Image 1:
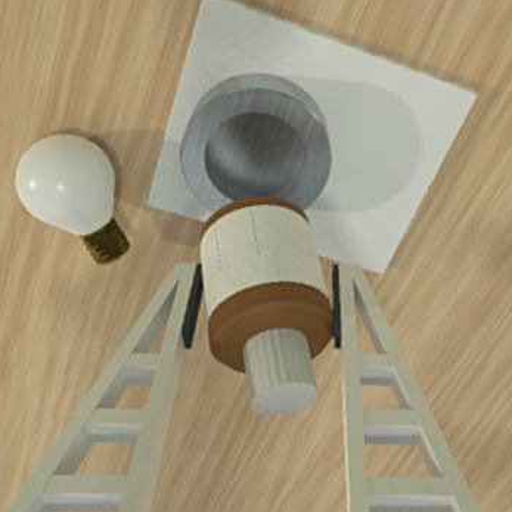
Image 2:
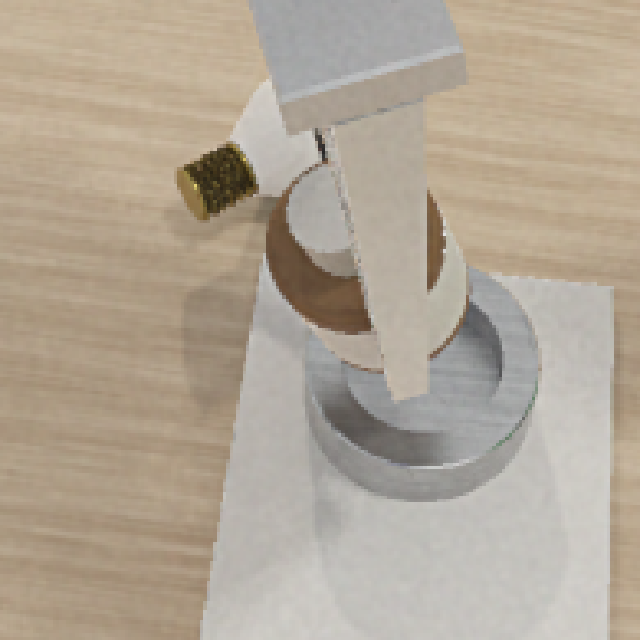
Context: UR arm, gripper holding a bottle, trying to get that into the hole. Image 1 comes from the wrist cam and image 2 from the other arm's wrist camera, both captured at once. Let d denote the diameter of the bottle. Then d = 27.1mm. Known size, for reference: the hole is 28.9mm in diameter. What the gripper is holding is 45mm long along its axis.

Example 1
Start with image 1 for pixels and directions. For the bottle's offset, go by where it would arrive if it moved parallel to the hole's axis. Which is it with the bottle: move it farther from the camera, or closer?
Move it closer to the camera, 6.8 mm.
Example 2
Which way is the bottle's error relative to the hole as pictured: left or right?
Right
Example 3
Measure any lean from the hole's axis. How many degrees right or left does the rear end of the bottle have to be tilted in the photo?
11° left.
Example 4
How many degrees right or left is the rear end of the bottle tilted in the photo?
11° right.
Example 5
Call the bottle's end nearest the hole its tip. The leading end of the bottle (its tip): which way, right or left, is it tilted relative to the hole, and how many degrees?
Left, 11°
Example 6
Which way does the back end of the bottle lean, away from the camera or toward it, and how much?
Away from the camera, 15 degrees.
